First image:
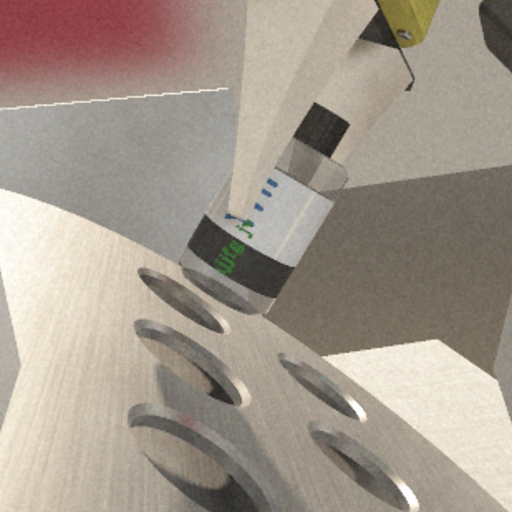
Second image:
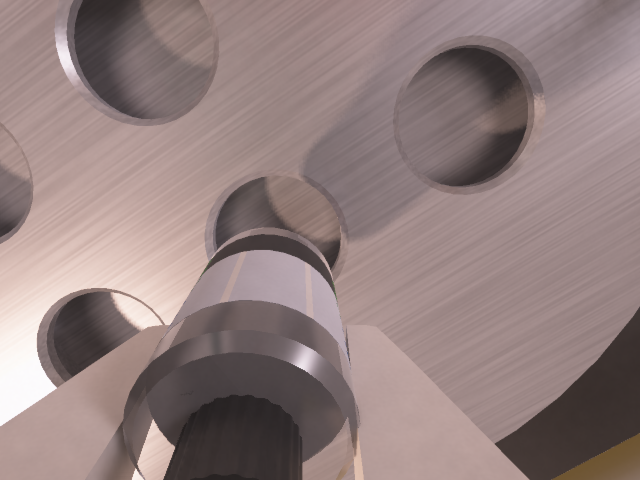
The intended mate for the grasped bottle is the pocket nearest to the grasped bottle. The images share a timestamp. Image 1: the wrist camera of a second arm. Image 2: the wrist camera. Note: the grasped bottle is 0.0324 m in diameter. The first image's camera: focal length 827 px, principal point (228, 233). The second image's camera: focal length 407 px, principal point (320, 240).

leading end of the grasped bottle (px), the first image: (219, 291)
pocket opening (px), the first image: (193, 361)
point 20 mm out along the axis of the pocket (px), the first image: (229, 309)
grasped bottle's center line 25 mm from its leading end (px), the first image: (260, 223)
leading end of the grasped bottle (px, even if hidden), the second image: (269, 286)
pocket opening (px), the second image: (277, 242)
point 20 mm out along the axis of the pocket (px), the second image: (270, 260)
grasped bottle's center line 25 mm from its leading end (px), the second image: (260, 337)
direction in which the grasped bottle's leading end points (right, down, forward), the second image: [-0.05, -0.29, 0.95]
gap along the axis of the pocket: 22.5 mm
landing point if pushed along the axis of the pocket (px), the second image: (276, 261)
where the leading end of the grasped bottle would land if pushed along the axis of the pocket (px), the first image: (179, 349)
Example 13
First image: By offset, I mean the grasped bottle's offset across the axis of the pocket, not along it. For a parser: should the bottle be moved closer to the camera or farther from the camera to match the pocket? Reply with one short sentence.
It should be moved closer to the camera.
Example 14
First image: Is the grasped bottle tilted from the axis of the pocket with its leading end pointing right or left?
right
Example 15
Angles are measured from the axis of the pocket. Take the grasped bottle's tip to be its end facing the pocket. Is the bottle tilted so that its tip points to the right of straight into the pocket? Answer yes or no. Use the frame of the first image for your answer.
yes
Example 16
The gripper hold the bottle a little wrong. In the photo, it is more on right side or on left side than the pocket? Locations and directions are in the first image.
Left side
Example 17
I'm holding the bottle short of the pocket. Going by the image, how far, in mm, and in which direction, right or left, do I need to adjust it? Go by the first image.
5.6 mm, right
